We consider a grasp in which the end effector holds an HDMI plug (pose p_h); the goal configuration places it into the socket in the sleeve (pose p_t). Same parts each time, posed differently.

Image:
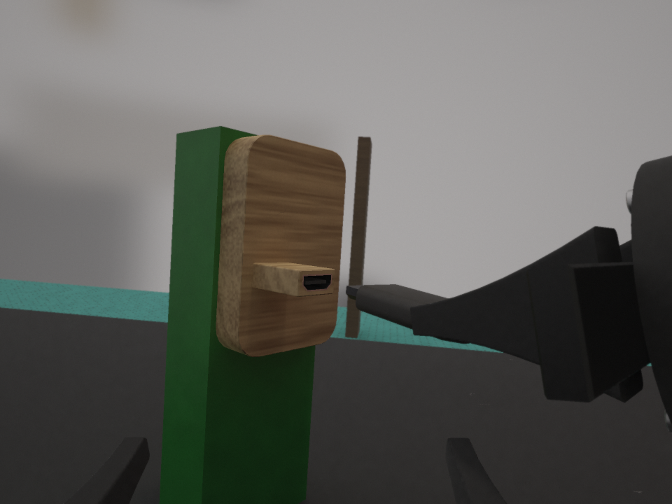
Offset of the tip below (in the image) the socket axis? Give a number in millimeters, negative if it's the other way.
1
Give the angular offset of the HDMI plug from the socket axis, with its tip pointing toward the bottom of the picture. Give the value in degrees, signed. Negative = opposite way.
-5.1
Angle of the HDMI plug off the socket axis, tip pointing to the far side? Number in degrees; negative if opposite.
9.9

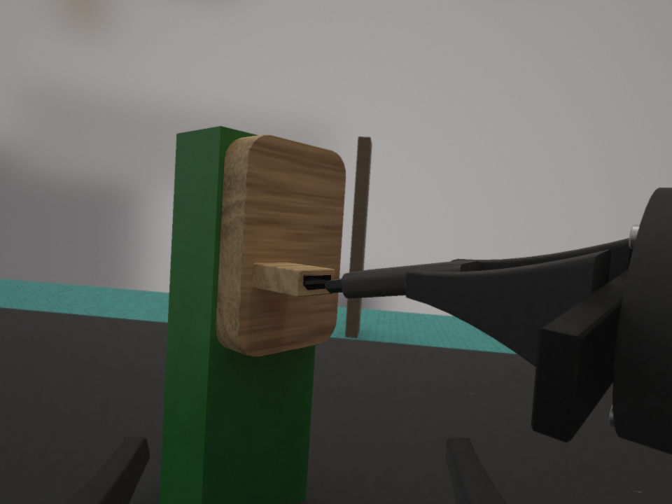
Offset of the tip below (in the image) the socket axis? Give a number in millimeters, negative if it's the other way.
0
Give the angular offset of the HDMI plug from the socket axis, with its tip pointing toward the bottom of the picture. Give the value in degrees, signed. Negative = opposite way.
11.3
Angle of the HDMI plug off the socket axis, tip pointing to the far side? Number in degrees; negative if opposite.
-3.6

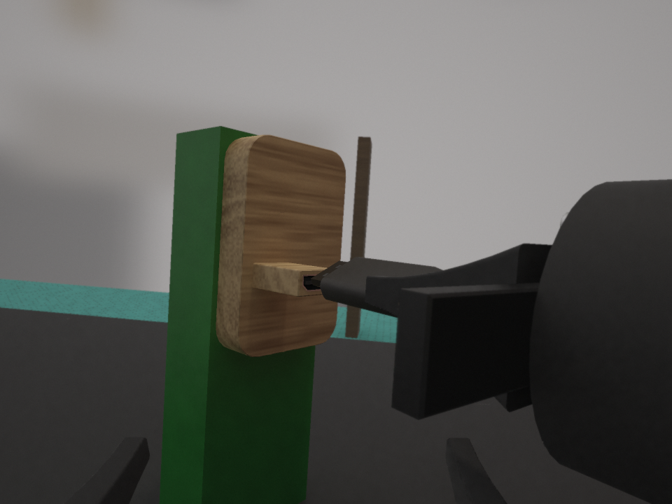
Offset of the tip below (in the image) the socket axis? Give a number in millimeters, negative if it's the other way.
-3
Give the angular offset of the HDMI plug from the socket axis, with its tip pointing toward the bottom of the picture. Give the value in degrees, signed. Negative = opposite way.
-1.3
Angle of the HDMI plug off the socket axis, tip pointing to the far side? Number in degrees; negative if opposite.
9.7

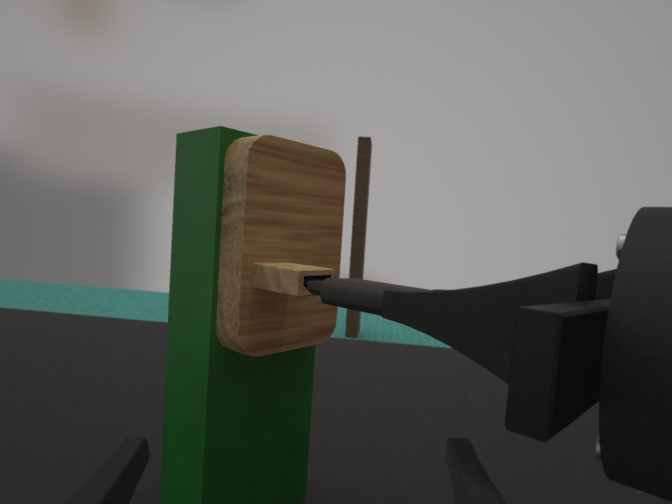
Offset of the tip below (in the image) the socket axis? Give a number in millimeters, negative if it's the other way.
1
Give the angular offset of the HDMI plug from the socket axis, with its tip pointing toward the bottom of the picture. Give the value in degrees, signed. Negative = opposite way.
0.0
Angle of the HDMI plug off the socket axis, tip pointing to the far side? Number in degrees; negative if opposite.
0.1

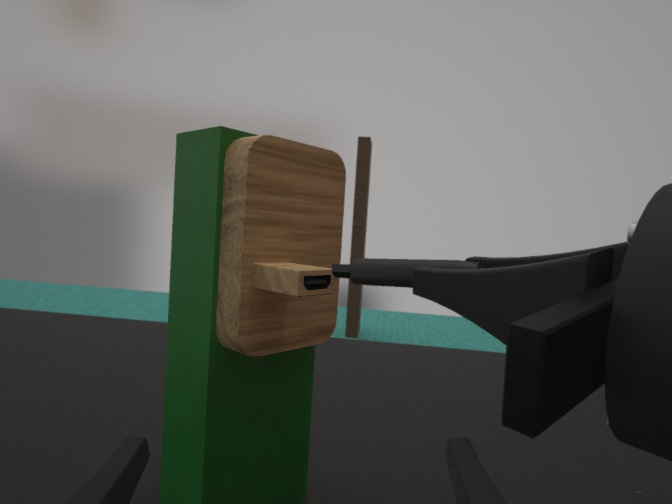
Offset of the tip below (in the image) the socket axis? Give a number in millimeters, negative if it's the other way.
-5
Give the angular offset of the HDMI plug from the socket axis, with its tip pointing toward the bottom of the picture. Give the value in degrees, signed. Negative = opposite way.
5.3
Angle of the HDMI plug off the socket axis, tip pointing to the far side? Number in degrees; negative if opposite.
-8.7

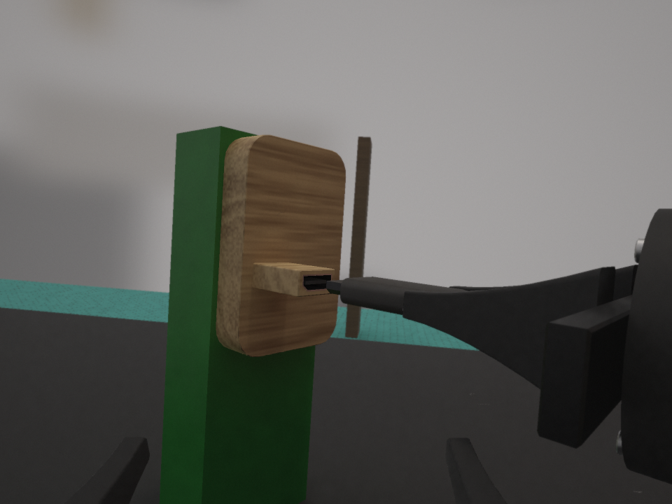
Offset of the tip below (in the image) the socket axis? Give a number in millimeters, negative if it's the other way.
0
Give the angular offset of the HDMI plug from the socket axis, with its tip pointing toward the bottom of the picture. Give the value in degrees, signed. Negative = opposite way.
0.0
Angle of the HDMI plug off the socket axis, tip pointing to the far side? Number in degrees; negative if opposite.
0.0

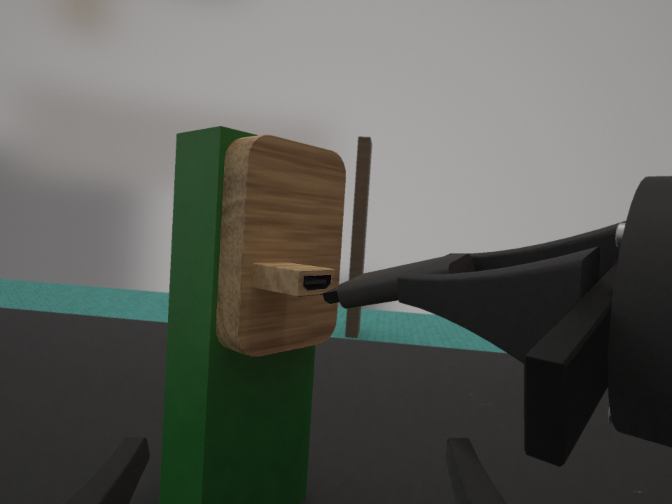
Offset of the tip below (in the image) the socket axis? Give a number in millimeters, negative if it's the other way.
3
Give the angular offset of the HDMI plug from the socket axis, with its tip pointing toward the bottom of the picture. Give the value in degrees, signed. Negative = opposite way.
15.8
